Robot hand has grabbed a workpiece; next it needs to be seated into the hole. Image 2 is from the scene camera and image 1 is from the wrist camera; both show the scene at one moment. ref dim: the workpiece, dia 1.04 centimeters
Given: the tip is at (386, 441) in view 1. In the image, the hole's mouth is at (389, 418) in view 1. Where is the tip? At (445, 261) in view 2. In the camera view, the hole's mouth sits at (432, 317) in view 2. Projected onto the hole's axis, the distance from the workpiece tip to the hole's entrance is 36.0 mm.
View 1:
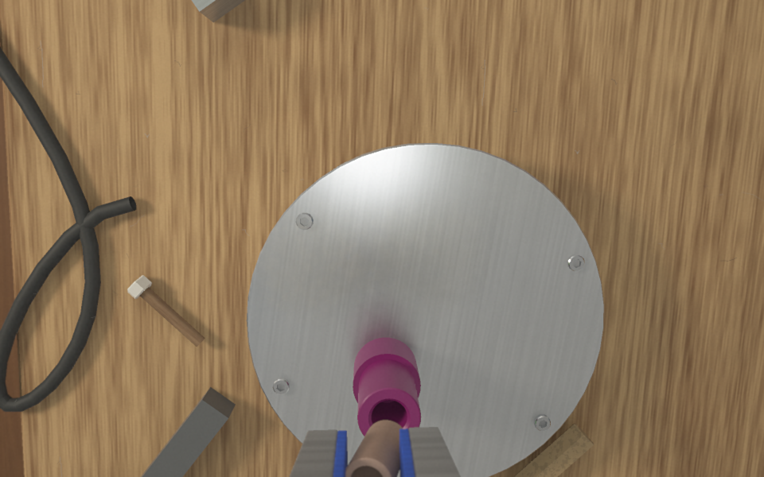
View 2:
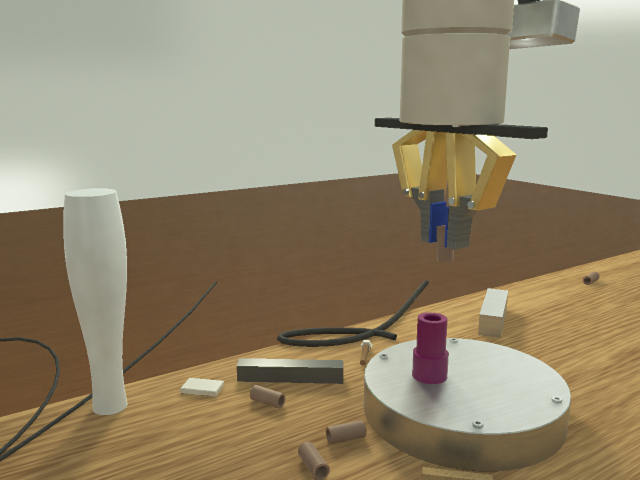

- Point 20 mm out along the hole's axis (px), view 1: (392, 451)
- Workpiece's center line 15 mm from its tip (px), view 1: (374, 466)
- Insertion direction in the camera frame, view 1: [-0.03, -0.15, 0.99]
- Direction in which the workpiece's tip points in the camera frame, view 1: [0.18, -0.03, 0.98]
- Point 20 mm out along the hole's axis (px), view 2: (433, 288)
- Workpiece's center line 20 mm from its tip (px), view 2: (444, 230)
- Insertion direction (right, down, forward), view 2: [0.00, 0.97, 0.24]
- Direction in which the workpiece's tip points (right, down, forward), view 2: [0.02, 1.00, 0.00]
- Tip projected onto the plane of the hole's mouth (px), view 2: (442, 312)
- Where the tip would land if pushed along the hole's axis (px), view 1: (383, 382)
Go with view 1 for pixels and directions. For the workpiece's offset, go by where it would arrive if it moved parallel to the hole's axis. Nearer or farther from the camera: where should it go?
farther
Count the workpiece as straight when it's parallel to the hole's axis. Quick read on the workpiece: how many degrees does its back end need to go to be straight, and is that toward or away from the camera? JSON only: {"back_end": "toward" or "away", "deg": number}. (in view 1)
{"back_end": "away", "deg": 8}
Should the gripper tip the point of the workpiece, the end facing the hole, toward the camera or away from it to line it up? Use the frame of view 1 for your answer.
Toward the camera
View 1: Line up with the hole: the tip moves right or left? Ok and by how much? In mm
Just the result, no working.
Right, 1 mm
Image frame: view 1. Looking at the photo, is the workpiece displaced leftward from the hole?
Yes
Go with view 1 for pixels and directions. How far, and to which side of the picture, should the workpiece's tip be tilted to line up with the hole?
11° to the left
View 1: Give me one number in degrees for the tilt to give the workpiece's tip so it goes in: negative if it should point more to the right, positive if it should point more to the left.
+11°
